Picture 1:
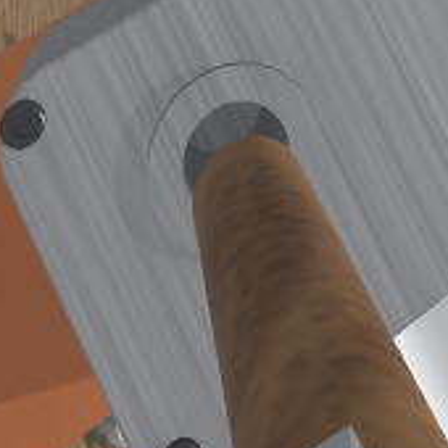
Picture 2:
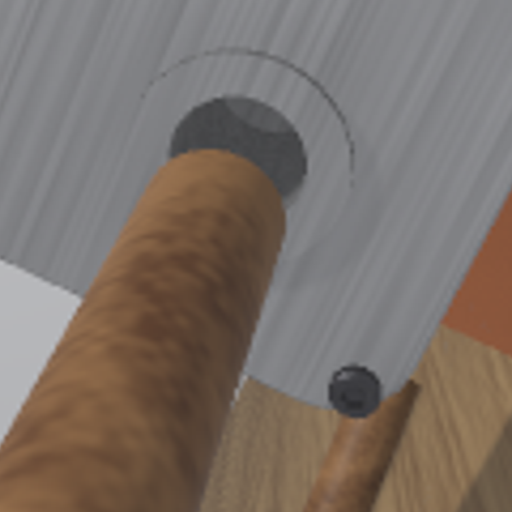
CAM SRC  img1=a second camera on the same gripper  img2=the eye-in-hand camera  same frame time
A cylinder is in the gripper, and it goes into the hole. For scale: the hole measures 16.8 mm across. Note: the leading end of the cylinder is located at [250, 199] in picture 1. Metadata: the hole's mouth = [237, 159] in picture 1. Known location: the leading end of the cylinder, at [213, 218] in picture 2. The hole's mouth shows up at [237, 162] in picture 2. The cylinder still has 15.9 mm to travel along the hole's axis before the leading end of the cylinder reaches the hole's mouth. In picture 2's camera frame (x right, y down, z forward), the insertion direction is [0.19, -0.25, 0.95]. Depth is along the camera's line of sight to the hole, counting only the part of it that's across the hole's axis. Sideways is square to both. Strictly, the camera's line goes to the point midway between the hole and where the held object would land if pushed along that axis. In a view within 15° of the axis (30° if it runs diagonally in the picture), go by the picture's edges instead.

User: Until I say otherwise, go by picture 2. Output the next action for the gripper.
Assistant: It's lined up and straight, so slide it straight in.
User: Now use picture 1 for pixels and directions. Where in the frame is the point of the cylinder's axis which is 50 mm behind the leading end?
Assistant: [326, 423]
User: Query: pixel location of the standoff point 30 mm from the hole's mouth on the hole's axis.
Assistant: [265, 242]
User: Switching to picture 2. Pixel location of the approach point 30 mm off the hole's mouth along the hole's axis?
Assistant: [186, 278]
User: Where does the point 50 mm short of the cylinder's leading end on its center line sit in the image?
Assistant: [91, 498]
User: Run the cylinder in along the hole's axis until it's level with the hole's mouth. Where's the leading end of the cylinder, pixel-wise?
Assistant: [237, 161]
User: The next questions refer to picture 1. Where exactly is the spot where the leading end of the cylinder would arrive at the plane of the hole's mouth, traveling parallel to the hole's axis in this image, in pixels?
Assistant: [237, 159]
